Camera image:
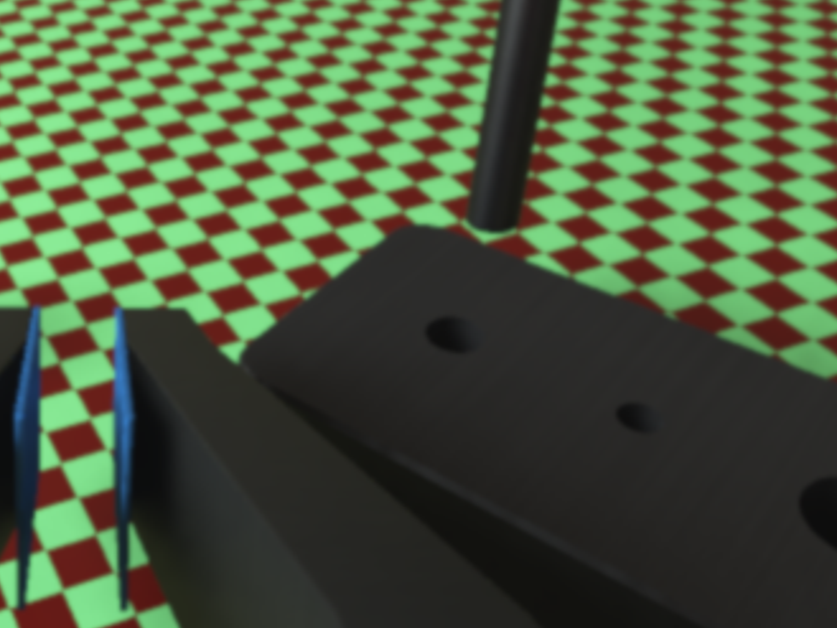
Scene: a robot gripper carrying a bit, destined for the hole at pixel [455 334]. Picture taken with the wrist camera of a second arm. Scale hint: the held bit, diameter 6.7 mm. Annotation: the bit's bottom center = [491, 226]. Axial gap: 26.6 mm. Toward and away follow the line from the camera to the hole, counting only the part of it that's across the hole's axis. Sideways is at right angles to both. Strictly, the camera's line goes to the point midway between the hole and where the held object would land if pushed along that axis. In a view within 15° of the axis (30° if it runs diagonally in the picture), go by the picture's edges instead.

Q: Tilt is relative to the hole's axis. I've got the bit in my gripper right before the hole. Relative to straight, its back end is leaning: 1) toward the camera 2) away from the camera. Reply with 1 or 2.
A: 2
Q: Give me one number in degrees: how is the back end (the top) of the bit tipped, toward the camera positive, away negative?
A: -14°
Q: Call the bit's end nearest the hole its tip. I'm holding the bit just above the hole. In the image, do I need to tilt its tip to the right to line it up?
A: No
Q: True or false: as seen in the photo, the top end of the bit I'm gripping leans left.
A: True
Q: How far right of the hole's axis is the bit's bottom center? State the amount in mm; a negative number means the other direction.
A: +1.7
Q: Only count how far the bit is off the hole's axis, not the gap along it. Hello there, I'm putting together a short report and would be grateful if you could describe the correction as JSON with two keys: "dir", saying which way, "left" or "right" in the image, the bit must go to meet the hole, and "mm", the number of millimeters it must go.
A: {"dir": "left", "mm": 1.7}
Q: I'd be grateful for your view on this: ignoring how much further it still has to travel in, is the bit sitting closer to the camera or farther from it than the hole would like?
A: closer
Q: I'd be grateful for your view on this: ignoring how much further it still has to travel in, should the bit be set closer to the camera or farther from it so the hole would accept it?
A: farther
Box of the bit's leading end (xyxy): [469, 219, 512, 233]
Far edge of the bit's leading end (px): [492, 220]
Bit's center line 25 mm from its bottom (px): [526, 26]
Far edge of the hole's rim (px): [458, 317]
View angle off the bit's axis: 71°
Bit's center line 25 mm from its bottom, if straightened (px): [531, 42]
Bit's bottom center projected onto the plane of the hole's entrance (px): [457, 380]
